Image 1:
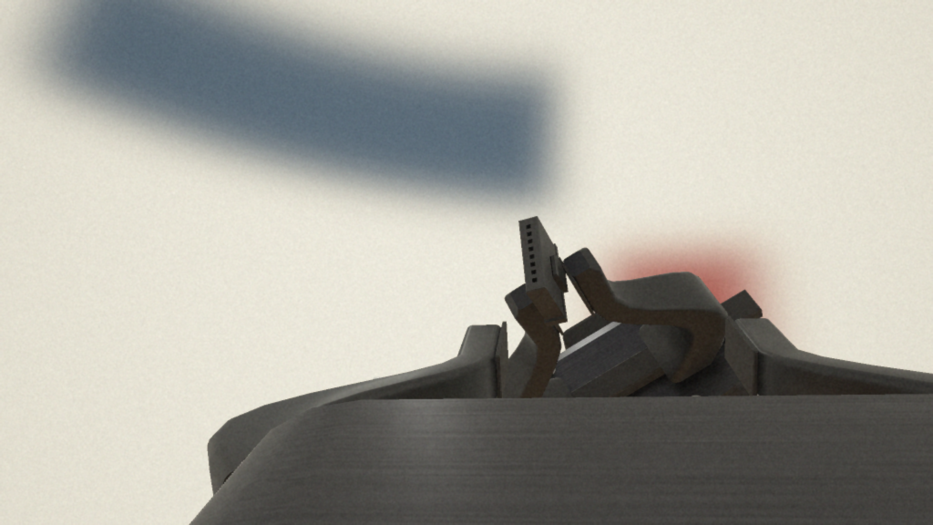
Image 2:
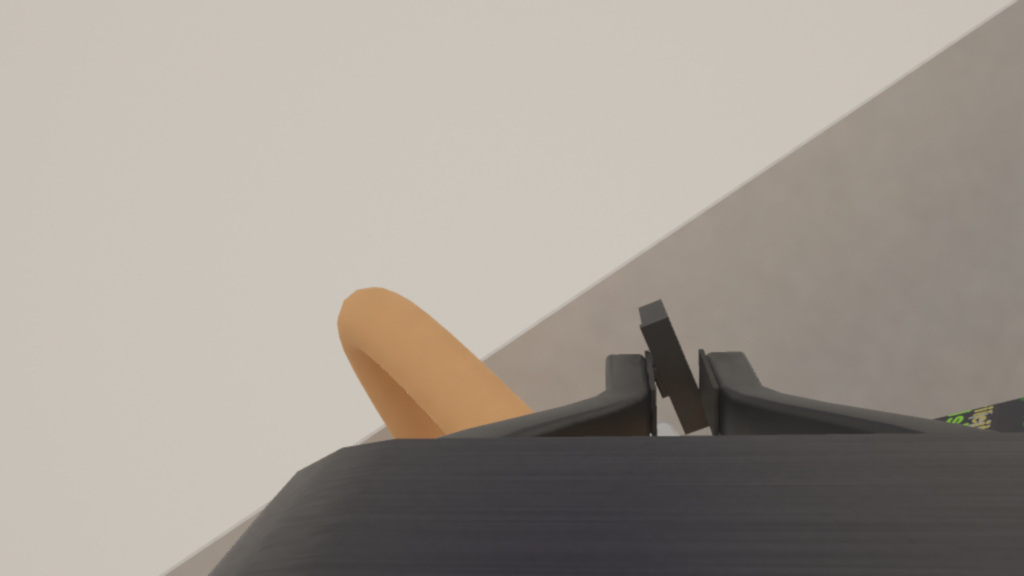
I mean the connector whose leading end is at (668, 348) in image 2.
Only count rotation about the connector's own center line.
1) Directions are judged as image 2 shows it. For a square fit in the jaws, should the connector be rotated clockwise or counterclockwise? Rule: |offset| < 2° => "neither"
clockwise
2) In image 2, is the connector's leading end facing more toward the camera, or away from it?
away
